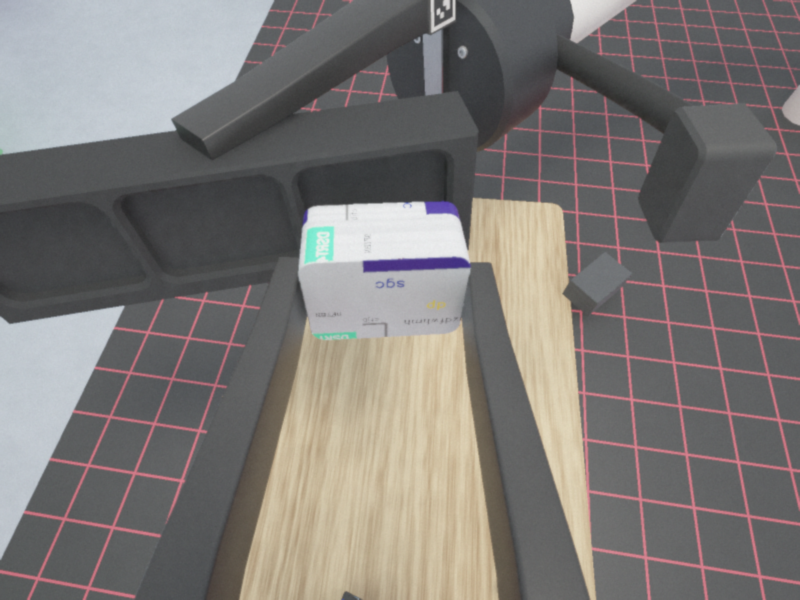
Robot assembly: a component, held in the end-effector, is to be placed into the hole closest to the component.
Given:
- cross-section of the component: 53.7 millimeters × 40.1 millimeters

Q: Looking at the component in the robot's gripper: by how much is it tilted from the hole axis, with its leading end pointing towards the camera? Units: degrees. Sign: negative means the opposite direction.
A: -1

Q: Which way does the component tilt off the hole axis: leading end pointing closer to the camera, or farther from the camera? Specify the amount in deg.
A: farther, 1°

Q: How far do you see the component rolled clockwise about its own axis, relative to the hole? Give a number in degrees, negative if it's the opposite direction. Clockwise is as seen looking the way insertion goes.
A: 4

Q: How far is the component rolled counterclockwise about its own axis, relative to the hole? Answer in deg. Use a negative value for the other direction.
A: -4

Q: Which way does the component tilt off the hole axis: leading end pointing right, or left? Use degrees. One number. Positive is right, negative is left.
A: 5

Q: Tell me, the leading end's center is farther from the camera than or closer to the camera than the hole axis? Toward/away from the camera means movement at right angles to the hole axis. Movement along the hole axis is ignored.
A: farther

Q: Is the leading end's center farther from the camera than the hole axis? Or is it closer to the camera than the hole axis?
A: farther

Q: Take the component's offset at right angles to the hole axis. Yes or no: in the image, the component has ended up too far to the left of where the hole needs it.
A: Yes

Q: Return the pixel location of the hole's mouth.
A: [377, 209]

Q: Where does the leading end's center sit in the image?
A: [382, 246]

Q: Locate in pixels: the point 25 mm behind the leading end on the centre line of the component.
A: [385, 297]

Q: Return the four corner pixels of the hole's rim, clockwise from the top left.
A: [293, 174], [449, 151], [446, 237], [316, 258]

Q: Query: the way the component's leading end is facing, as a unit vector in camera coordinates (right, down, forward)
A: [-0.07, -0.76, 0.65]

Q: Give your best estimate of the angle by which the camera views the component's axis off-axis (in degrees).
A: 43°

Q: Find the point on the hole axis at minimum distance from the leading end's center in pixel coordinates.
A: [382, 231]

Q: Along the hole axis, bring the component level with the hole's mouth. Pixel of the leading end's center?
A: [377, 224]

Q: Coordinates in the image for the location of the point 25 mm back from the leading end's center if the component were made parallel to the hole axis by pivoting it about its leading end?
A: [392, 296]

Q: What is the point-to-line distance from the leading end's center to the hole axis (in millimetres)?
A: 7.4 mm
